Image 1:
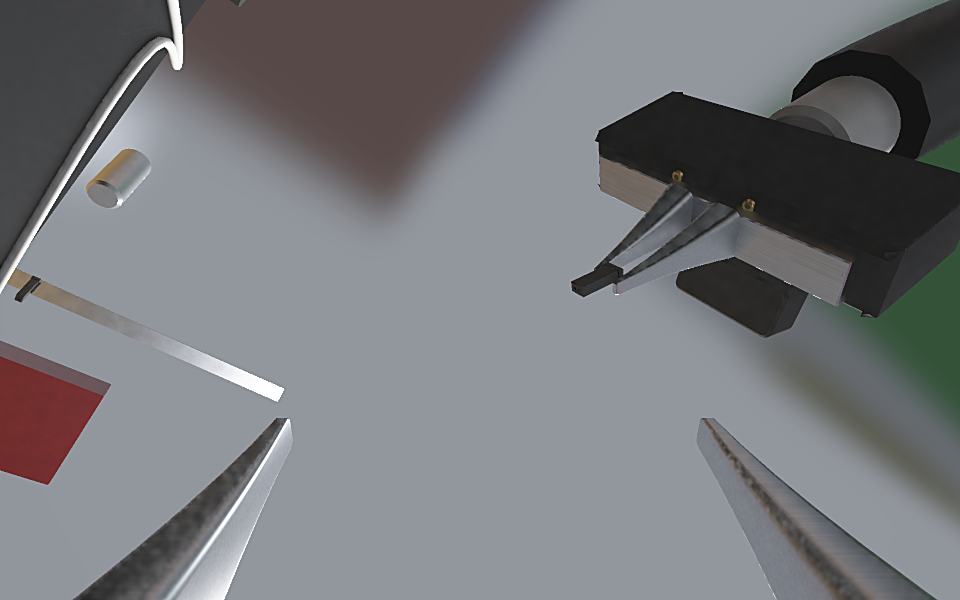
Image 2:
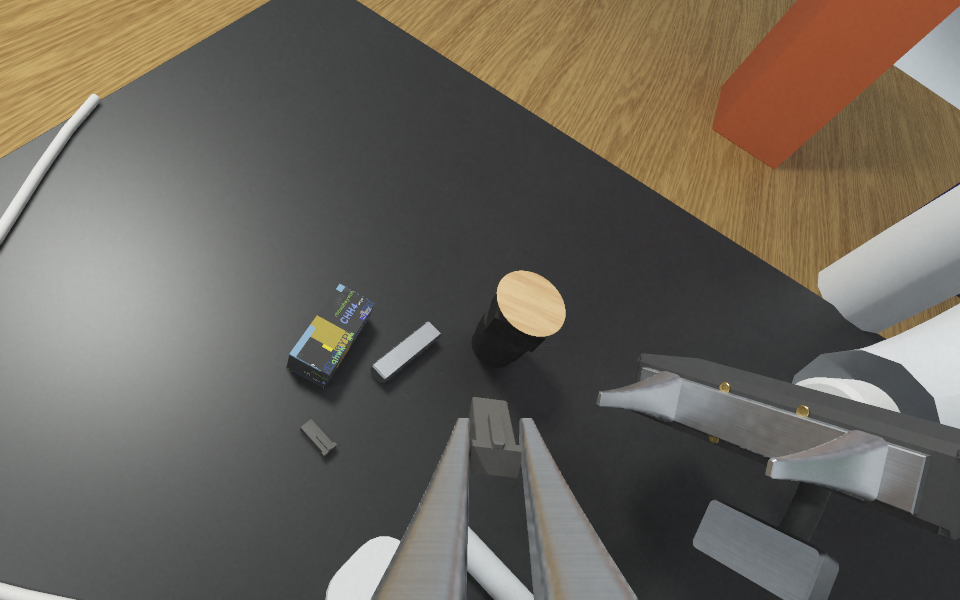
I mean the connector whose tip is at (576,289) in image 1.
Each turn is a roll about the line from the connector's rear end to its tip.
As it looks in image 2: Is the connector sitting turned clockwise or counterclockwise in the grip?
Clockwise
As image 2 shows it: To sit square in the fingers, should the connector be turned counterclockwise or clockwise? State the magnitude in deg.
Counterclockwise, 10 degrees
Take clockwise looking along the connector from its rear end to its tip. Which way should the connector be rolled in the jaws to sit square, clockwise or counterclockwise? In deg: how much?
Counterclockwise, 10 degrees
